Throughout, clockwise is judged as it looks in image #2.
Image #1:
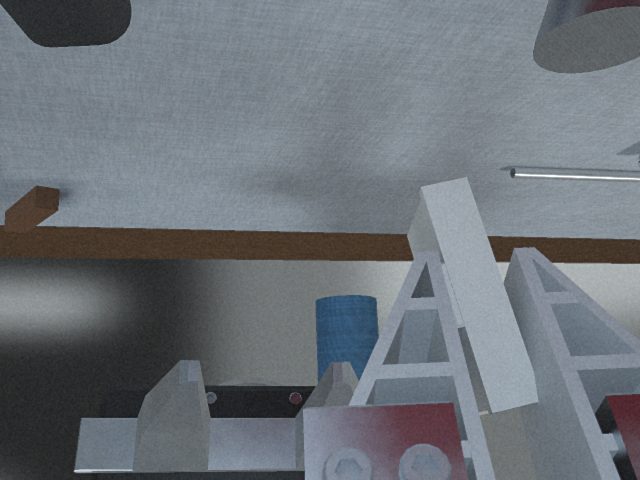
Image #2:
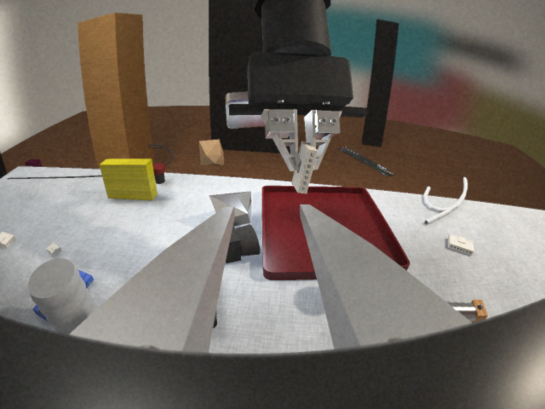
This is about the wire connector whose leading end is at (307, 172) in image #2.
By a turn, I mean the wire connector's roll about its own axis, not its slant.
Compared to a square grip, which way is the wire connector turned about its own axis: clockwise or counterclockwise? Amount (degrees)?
clockwise, 11°
